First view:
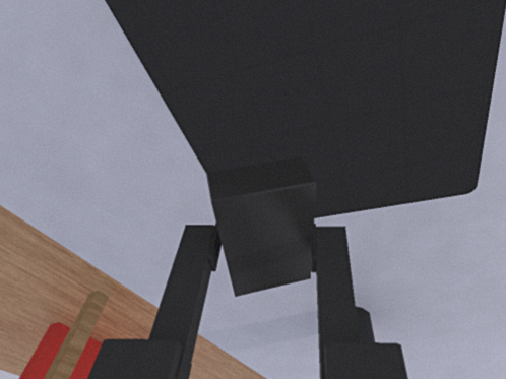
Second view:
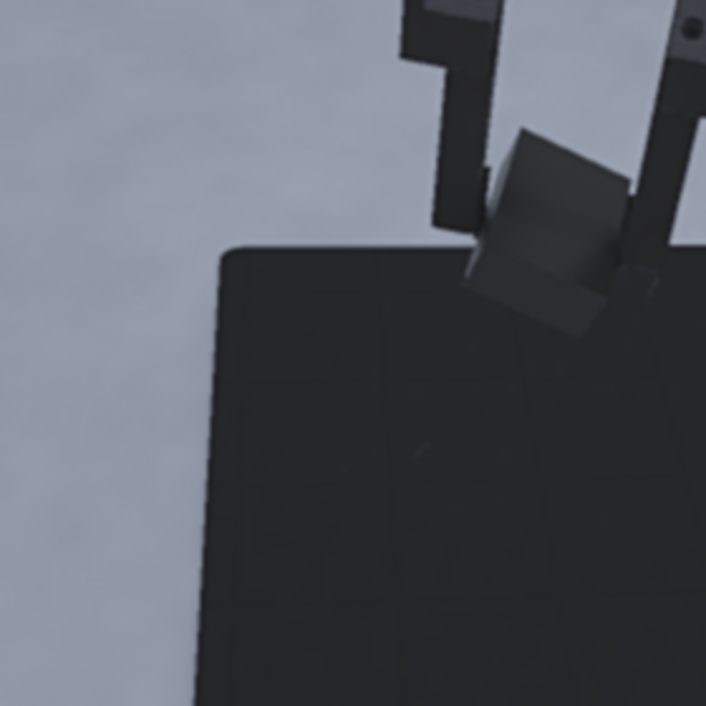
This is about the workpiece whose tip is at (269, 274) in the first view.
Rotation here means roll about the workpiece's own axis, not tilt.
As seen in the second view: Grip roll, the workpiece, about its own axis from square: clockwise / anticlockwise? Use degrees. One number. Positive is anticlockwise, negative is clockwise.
-16.7

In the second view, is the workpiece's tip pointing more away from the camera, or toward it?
Toward

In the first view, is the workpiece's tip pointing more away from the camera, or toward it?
Away
